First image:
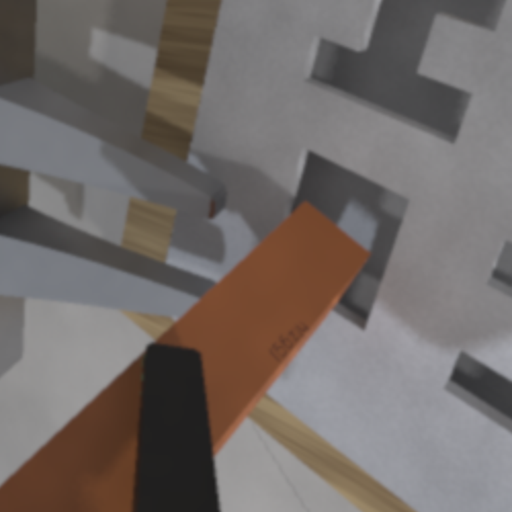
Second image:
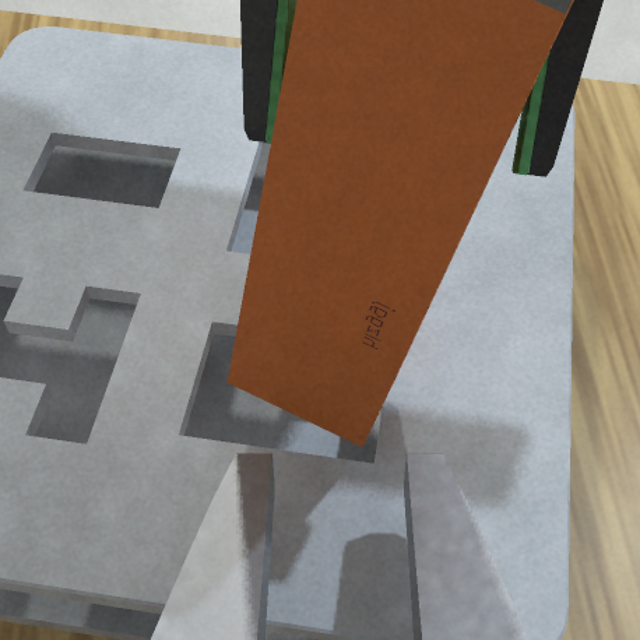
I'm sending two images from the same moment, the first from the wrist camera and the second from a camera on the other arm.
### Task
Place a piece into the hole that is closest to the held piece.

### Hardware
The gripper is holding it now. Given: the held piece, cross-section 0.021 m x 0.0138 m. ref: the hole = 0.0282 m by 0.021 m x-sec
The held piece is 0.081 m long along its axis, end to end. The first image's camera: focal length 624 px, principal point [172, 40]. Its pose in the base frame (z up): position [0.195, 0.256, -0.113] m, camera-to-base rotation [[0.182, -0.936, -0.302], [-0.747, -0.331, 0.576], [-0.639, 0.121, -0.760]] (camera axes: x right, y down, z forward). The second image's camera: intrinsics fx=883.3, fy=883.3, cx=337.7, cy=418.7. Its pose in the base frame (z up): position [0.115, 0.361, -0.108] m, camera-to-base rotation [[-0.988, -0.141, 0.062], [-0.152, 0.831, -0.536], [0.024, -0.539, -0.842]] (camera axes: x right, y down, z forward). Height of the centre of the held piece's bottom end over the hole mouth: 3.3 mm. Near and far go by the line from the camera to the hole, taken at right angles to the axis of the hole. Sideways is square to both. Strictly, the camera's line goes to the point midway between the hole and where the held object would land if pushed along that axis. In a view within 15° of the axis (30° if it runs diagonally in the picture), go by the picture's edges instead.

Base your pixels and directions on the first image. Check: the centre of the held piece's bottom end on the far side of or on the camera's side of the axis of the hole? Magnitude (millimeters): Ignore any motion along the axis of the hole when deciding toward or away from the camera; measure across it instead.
4 mm to the far side
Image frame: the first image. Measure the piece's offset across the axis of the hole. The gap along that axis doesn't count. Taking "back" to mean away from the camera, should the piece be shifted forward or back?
forward
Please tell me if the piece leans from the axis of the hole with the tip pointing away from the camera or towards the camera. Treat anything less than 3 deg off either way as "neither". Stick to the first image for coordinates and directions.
towards
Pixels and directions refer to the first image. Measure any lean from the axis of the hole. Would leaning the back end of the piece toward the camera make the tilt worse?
No
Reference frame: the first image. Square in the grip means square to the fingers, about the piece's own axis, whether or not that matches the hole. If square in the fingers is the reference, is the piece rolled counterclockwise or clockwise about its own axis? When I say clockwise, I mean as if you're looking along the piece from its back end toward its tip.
clockwise
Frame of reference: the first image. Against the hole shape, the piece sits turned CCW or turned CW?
CW
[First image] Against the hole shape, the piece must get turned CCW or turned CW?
CCW
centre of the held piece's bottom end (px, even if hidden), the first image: [317, 259]
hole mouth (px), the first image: [333, 237]
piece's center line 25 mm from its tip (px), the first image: [239, 344]
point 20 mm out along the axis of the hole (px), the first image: [278, 281]
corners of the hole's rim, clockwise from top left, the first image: [302, 146], [409, 199], [364, 331], [269, 269]
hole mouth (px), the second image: [289, 389]
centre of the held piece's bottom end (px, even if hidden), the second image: [313, 382]
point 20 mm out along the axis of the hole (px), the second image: [285, 301]
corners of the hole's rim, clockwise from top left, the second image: [212, 321], [391, 346], [374, 463], [178, 435]
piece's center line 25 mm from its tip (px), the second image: [350, 269]
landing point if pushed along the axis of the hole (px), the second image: [313, 395]
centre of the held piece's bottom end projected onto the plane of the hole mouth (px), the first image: [325, 252]
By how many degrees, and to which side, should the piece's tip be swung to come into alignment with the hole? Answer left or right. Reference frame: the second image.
10 degrees, right
